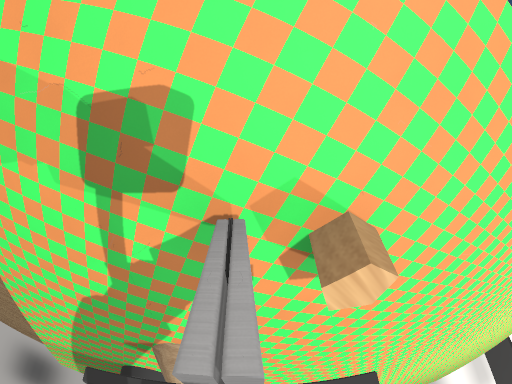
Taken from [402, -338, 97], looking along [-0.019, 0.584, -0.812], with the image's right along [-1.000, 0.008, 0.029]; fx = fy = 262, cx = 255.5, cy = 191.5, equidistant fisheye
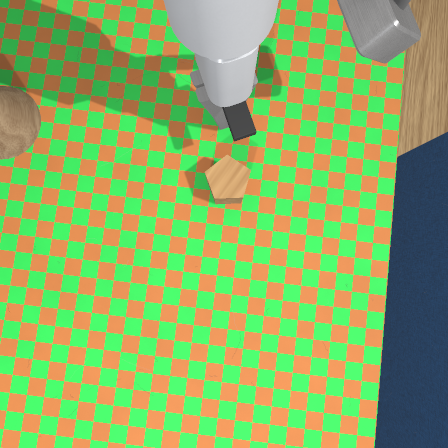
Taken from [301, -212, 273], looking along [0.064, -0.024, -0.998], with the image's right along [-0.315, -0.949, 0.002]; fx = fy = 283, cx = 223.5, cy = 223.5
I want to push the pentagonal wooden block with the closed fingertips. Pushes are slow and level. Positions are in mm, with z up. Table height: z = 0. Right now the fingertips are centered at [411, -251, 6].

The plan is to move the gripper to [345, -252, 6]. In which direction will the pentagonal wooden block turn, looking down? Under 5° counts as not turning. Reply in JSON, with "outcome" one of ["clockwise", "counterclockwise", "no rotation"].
{"outcome": "clockwise"}
